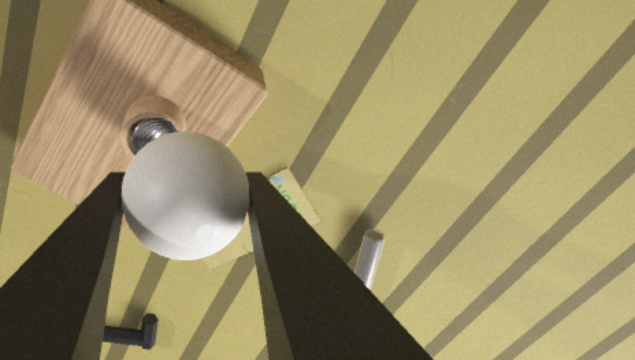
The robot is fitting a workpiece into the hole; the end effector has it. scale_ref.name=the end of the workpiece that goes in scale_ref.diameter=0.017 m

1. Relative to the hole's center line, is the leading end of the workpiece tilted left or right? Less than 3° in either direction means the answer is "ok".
left
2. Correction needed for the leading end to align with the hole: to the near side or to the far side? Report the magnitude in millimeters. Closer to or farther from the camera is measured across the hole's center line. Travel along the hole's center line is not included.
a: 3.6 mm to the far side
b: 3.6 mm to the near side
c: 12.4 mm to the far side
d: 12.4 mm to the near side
a
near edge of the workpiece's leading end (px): (158, 117)
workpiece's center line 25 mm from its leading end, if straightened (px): (146, 177)
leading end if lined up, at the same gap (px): (150, 146)
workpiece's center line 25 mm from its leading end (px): (173, 172)
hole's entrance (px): (151, 140)
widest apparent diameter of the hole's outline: 50 px
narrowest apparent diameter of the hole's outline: 43 px
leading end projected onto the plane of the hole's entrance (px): (155, 132)
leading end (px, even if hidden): (154, 138)
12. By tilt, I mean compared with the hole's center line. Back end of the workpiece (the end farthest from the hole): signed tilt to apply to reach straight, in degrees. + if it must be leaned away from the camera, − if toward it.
7°
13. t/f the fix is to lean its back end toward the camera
false
